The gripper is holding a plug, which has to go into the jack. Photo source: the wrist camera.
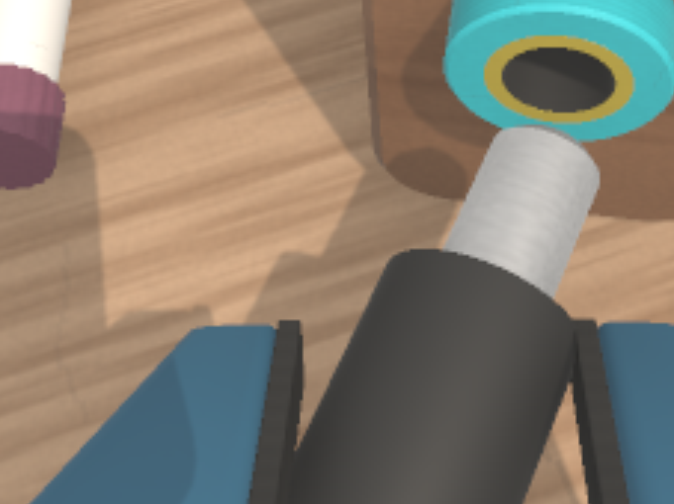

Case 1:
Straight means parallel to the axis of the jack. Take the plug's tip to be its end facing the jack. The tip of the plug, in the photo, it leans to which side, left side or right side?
right
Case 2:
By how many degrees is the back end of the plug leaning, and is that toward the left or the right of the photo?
15°, toward the left.
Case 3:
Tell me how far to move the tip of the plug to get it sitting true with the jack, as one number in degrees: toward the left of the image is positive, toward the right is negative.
15°
